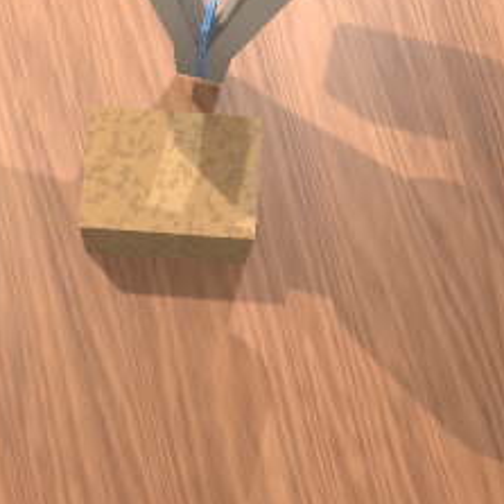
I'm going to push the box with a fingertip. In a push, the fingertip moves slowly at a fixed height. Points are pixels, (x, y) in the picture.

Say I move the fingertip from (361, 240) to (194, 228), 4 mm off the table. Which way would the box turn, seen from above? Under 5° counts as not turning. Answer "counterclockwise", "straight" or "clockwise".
clockwise
